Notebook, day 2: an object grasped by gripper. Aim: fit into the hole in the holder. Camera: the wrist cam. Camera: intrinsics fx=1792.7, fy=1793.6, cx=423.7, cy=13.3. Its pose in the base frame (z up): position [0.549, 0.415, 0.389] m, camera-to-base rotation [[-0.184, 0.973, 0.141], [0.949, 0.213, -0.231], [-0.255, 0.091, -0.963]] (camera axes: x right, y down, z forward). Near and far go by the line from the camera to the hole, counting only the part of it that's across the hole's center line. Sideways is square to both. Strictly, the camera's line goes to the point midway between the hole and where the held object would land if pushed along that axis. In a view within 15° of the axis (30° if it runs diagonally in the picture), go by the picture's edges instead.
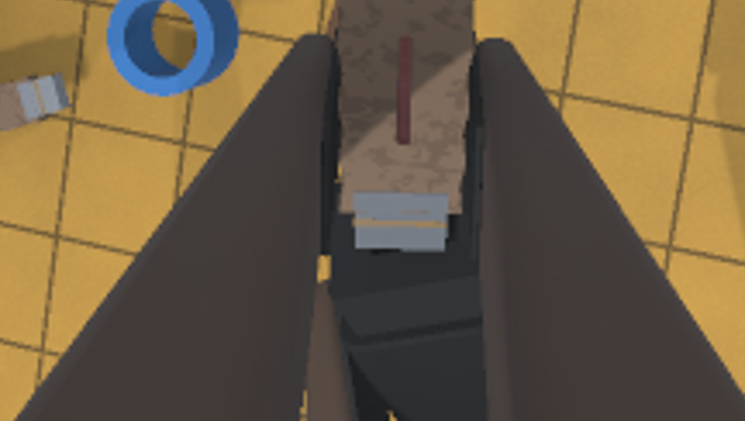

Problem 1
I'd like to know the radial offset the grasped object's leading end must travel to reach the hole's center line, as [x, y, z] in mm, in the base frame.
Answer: [-1.7, -0.8, -1.8]
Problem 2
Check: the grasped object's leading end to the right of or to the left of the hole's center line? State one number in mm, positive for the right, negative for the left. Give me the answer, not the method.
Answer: -1.2
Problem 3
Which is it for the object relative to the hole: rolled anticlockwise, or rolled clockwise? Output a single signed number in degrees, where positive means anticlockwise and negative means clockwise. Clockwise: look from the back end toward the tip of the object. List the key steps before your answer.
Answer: Across its tip, its midline runs from (357, 225) to (442, 228)
Matched to the hole, that would run from (357, 226) to (442, 227)
So it's rolled about 1° clockwise
So: -1
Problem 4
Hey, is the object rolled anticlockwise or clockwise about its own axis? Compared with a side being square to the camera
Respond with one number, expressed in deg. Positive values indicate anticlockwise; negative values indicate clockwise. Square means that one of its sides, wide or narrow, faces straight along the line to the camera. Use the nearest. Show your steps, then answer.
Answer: Across its tip, its midline runs from (357, 225) to (442, 228)
Square to the camera, that would run from (357, 225) to (442, 228)
So it's rolled about 0°
So: 0
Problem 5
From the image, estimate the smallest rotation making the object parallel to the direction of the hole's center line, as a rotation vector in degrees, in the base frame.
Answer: [12, 6, 13]
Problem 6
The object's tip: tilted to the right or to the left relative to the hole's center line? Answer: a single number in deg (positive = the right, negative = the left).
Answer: -17
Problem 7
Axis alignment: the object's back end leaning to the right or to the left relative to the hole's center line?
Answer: Right
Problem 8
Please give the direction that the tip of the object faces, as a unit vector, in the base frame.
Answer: [0.74, -0.06, -0.67]
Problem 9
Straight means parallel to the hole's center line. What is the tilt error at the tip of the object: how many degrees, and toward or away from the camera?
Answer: 8° away from the camera
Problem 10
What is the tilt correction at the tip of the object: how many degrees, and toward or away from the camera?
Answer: 8° toward the camera
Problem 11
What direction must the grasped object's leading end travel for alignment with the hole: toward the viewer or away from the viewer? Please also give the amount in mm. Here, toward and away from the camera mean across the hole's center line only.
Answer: Away, 2.4 mm
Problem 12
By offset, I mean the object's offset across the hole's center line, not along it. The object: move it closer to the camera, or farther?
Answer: Farther
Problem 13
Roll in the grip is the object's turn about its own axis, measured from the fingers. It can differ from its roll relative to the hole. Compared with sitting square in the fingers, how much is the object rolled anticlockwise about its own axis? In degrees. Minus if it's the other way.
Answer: 0
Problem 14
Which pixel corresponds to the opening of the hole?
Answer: (413, 224)
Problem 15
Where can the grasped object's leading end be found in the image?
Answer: (400, 227)
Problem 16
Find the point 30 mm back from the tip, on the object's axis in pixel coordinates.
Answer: (406, 18)
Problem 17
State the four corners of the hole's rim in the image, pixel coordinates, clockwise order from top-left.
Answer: (370, 208), (456, 193), (456, 240), (370, 256)
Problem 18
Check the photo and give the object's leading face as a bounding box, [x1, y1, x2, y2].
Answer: [356, 204, 443, 250]
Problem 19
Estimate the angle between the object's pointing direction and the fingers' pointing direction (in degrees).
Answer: 59°
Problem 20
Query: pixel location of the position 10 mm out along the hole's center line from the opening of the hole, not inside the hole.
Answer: (379, 166)
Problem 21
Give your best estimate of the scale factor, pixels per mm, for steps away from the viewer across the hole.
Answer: 8.4
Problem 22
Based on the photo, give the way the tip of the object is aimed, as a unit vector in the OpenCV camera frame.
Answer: [-0.03, 0.65, 0.76]
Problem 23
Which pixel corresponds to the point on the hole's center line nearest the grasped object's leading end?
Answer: (400, 203)
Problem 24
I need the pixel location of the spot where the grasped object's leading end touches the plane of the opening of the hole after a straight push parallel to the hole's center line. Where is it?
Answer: (412, 248)
